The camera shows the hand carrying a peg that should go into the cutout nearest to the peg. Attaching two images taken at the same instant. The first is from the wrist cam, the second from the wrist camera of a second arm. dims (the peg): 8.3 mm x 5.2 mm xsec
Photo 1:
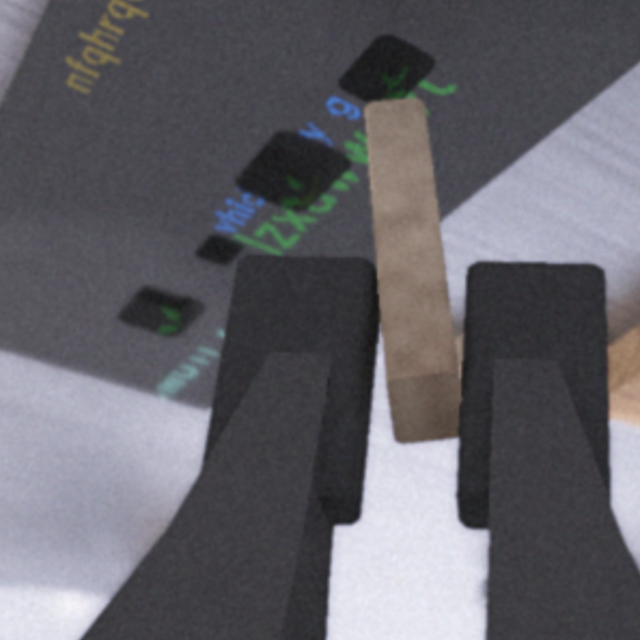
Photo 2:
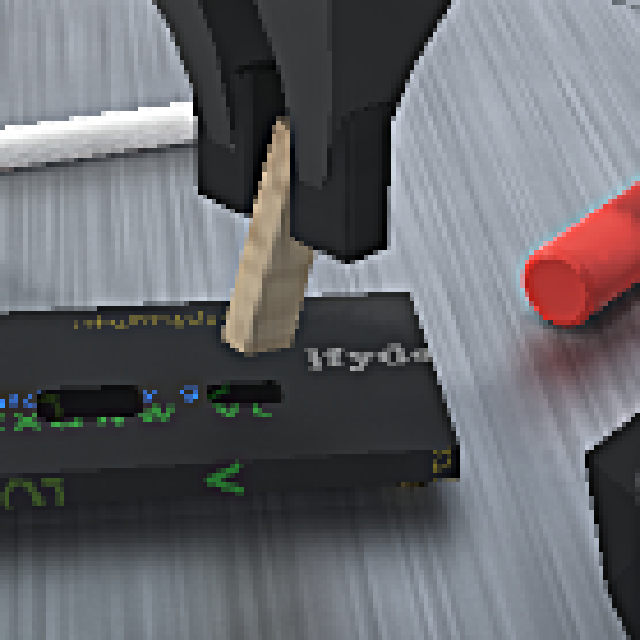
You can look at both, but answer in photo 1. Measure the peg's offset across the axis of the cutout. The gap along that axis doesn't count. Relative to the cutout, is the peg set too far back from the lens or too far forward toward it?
Too far forward toward the lens, 0.9 mm.

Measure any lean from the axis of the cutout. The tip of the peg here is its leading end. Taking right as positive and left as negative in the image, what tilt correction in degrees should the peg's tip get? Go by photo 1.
8.1°

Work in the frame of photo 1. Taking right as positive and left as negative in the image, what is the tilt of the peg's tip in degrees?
-8.1°

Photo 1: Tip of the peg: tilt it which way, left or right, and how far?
8.1° to the right

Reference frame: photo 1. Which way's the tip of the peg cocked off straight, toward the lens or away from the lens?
Away

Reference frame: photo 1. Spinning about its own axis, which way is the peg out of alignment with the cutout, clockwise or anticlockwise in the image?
It's out anticlockwise.

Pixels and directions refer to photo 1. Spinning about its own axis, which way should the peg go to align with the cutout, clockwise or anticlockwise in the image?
It should go clockwise.

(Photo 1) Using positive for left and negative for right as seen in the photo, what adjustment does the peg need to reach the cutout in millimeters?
+1.8 mm
